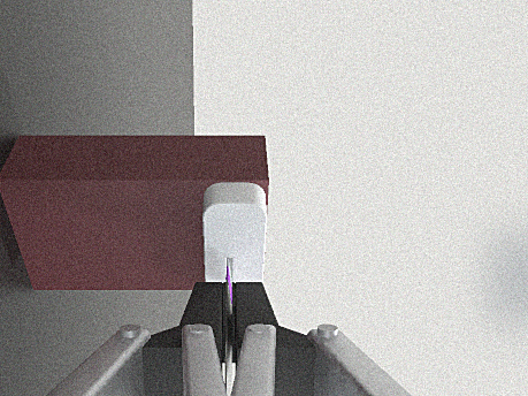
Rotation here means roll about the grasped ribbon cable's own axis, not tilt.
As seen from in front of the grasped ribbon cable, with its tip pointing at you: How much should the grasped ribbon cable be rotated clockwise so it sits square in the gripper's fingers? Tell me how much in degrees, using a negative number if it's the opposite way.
-6
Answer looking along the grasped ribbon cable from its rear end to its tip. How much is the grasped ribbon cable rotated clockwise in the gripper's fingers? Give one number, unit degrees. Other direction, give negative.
-6
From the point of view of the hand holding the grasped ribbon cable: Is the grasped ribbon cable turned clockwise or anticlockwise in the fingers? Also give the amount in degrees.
Anticlockwise, 6°
